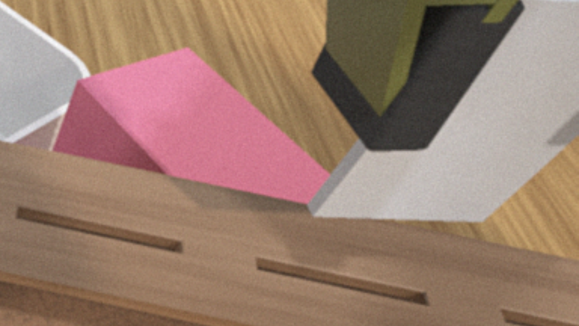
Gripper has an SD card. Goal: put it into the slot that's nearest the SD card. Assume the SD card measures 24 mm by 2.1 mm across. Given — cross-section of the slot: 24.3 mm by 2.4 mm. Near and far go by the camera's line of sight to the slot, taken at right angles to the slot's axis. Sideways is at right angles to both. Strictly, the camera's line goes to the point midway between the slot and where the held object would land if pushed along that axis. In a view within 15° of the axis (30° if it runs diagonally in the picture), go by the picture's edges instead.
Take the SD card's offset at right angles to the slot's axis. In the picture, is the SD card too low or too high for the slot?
It's too high in the picture.
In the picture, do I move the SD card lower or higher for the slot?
Move it lower in the picture.
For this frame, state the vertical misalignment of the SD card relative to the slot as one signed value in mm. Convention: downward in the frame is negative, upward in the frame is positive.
+1 mm
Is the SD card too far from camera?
Yes
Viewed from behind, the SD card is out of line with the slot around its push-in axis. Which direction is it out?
Counterclockwise
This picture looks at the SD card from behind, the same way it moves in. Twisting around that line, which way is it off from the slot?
Counterclockwise.
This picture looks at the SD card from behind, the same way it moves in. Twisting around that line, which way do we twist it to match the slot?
Clockwise.
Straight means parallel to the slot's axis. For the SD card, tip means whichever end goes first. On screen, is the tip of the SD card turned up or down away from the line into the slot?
down
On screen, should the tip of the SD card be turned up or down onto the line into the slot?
up
